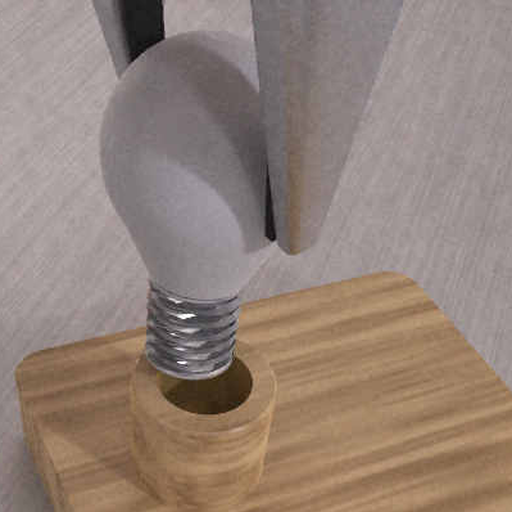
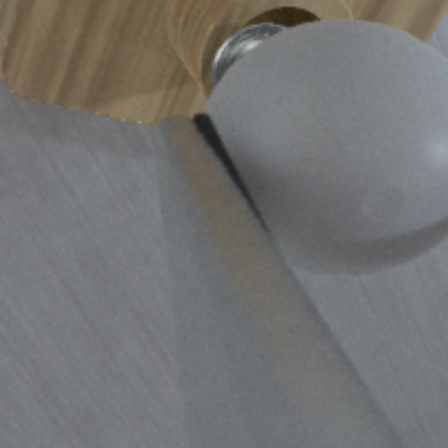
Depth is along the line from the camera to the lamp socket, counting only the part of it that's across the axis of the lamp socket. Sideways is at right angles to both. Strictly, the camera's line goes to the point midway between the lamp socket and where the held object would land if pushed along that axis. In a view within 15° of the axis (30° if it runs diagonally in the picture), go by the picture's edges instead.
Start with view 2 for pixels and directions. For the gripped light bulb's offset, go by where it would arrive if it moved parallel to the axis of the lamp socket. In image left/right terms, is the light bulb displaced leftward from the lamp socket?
Yes
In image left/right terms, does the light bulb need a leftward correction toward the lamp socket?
No
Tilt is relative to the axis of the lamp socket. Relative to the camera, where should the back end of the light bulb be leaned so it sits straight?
Away from the camera
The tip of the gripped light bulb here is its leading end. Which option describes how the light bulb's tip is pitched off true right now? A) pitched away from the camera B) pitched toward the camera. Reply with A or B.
A
